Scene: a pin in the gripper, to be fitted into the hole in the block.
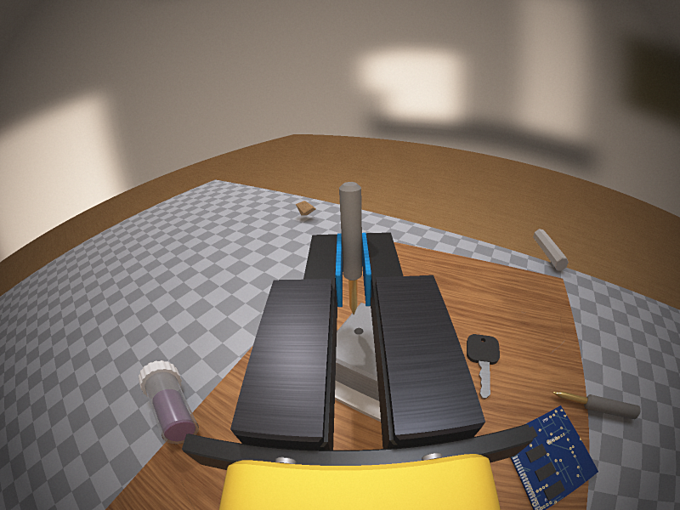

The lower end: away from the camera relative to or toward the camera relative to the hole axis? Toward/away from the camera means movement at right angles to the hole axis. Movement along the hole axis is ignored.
away
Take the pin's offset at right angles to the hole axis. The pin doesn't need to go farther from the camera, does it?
No, it doesn't.
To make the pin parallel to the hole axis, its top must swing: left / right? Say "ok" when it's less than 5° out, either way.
ok
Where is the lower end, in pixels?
[353, 314]
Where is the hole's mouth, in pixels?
[358, 331]
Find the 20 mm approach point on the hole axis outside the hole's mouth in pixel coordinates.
[358, 308]
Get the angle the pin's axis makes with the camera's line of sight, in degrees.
45.7°
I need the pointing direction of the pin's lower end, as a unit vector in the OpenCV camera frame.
[0.05, 0.84, 0.53]
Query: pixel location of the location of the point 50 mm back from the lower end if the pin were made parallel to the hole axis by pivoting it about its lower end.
[351, 245]
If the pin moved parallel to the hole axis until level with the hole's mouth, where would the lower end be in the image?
[353, 327]
